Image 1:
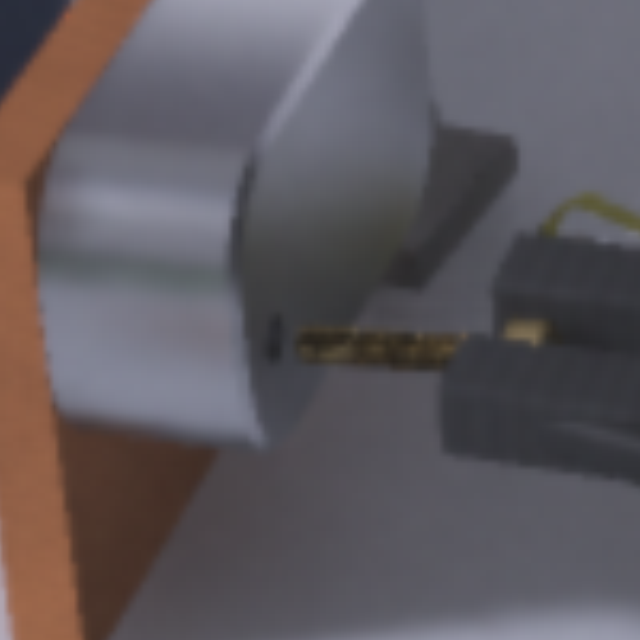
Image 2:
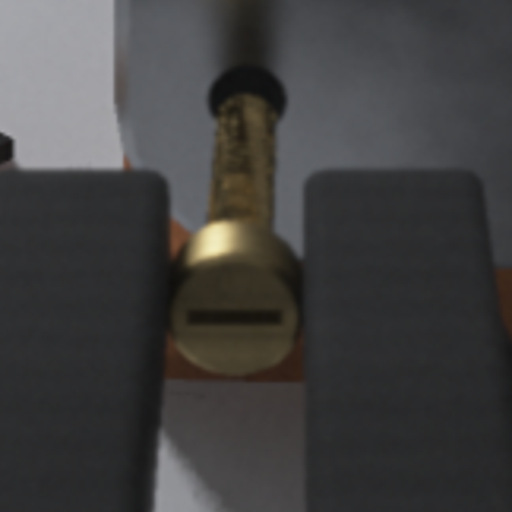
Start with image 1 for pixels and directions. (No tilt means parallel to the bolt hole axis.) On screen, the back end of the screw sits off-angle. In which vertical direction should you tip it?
Down
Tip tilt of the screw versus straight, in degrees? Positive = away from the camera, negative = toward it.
+3.2°
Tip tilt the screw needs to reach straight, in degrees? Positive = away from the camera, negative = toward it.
-3.2°
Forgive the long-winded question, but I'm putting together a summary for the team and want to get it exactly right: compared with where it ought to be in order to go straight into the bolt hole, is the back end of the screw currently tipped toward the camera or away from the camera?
Toward
